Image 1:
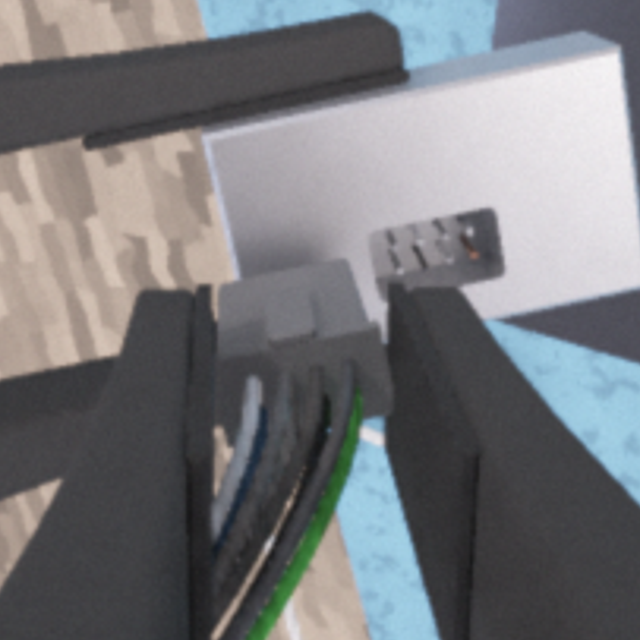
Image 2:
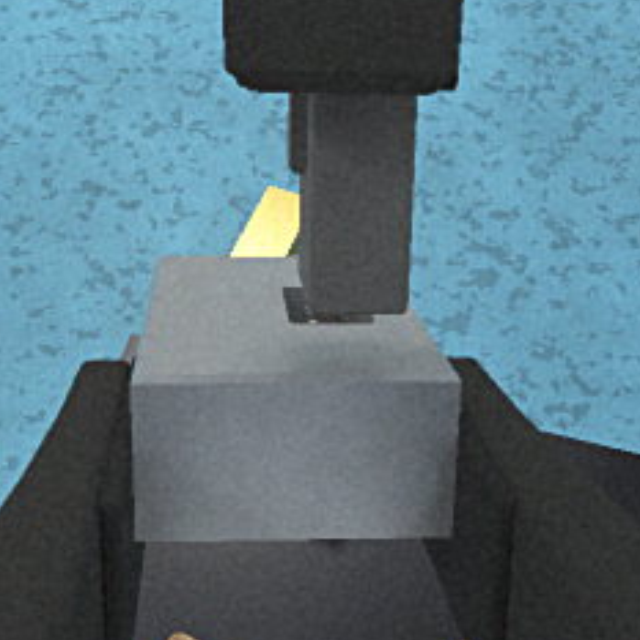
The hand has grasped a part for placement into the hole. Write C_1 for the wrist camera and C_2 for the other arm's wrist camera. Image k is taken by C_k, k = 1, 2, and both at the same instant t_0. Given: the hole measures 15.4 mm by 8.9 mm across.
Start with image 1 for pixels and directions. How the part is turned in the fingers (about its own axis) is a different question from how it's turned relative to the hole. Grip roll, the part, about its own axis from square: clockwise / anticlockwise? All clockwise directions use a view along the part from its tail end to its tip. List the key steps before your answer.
Across its tip, its midline runs from (225, 318) to (355, 291)
Square in the fingers, that would run from (223, 305) to (356, 304)
So it's rolled about 12° anticlockwise
Answer: anticlockwise
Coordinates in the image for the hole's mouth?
(437, 255)
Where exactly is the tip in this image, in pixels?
(290, 305)
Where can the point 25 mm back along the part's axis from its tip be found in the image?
(303, 388)
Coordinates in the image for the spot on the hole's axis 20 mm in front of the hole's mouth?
(468, 308)
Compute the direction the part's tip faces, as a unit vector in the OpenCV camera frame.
[-0.07, -0.31, 0.95]
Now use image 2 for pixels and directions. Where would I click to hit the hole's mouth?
(326, 304)
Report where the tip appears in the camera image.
(349, 293)
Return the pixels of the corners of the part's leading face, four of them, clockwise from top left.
(297, 274), (384, 273), (409, 315), (309, 316)
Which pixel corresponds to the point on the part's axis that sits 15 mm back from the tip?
(354, 127)
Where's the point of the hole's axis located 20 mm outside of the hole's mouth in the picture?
(330, 117)
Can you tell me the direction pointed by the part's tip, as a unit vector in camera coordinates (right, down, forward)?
[0.00, 0.96, 0.30]
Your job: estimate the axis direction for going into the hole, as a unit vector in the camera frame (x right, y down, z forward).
[0.00, 0.96, 0.30]
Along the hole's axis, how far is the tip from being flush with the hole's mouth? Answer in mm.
5.9 mm
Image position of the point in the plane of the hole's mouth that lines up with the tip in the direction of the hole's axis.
(347, 355)
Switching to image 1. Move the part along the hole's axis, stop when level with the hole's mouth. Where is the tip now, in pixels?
(287, 289)
